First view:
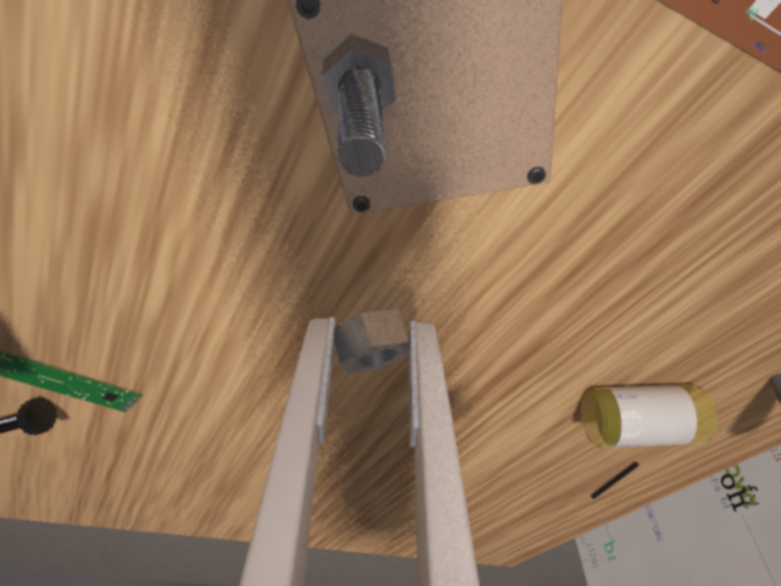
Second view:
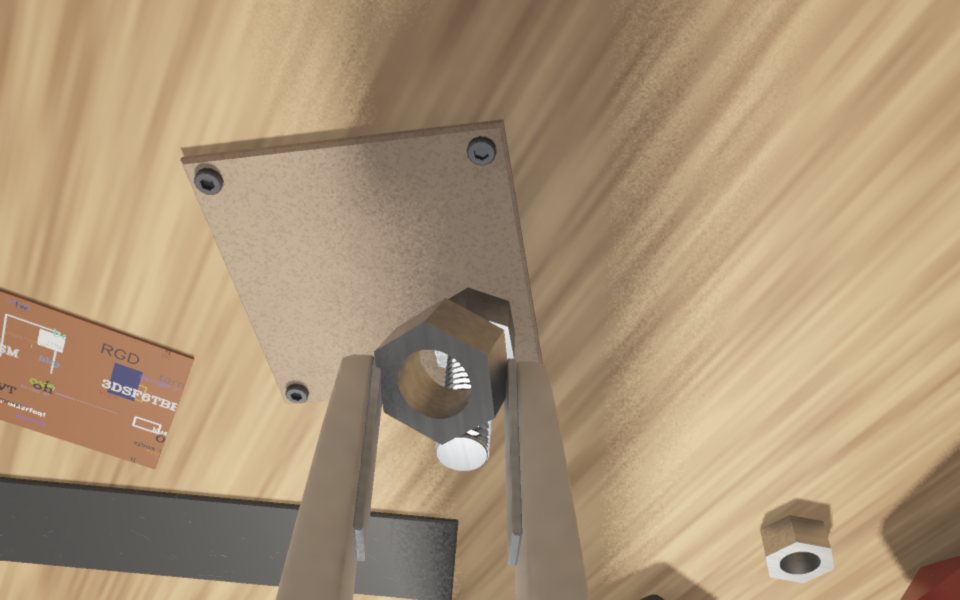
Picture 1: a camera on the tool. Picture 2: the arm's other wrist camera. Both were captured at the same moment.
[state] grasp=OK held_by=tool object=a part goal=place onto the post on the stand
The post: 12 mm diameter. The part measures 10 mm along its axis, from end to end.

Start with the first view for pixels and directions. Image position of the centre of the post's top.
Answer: [361, 158]

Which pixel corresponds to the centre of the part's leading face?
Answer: [367, 325]

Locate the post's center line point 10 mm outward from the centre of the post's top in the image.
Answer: [361, 183]

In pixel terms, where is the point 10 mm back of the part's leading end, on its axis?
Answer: [376, 357]

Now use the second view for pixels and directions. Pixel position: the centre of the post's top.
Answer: [461, 454]

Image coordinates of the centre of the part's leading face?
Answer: [453, 357]

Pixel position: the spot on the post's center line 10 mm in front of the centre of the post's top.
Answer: [457, 491]

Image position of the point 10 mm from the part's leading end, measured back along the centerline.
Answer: [434, 384]

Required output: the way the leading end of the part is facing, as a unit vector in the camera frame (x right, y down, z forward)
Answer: [0.29, -0.37, 0.88]

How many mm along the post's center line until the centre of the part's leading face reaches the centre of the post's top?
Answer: 16.4 mm

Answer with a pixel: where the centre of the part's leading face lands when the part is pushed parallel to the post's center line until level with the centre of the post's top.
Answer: [461, 296]

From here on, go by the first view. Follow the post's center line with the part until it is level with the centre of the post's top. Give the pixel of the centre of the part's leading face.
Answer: [366, 282]

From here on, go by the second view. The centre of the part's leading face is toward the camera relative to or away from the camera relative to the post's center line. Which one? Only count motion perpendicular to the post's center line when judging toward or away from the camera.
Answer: toward

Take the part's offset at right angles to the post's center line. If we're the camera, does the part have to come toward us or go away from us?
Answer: away from us

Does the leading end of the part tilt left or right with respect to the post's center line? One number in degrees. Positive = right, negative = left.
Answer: 14.8

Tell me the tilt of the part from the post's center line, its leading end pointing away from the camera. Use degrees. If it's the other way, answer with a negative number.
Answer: 15.6

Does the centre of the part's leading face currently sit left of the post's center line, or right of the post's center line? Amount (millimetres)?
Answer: left, 3.5 mm

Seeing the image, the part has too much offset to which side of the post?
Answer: The left

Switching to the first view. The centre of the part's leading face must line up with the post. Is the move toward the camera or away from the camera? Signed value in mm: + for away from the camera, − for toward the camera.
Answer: -44.6

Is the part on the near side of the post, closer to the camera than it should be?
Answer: No

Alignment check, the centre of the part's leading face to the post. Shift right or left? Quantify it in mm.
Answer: left, 0.5 mm

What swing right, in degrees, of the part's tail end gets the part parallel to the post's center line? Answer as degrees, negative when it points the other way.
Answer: -13.7

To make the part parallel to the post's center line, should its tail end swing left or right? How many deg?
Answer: left, 13.7°

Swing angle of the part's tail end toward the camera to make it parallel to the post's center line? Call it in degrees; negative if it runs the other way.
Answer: 16.5

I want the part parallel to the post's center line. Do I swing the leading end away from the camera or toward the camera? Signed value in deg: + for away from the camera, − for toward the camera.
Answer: 16.5
